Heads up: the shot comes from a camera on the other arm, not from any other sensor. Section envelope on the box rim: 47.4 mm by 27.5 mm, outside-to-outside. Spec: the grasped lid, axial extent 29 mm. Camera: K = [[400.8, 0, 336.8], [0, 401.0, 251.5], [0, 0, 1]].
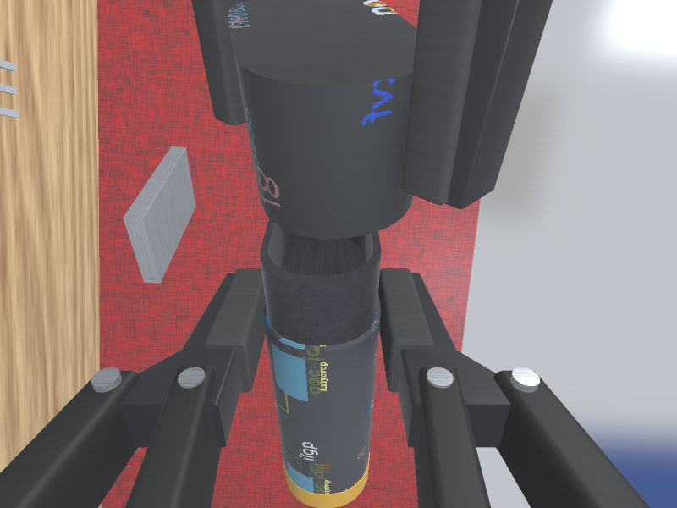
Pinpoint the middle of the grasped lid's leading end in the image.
(325, 163)

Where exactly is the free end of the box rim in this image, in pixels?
(322, 225)

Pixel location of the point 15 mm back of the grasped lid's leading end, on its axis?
(323, 101)

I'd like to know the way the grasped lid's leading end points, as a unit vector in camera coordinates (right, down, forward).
[0.01, 0.71, 0.71]

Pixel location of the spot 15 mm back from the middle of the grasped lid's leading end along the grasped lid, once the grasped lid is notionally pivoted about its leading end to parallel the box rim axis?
(324, 97)

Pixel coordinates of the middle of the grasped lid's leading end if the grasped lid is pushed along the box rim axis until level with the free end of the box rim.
(326, 219)

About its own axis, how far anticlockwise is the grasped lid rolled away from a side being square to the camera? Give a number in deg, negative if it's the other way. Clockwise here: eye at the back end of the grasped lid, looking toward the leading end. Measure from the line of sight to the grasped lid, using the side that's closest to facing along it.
12

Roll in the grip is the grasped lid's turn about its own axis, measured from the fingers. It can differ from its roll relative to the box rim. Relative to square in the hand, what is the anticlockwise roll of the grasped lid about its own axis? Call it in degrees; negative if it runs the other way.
-32

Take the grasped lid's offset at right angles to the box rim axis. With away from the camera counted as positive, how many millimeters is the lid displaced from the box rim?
3 mm

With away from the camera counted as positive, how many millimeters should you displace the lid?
-3 mm

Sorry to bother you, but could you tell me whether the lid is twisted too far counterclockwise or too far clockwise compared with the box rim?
Counterclockwise

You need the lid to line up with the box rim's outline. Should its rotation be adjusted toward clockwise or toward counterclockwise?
It should be adjusted toward clockwise.

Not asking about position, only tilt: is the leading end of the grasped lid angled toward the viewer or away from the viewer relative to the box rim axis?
Away

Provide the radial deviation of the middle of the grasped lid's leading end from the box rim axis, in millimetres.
3 mm
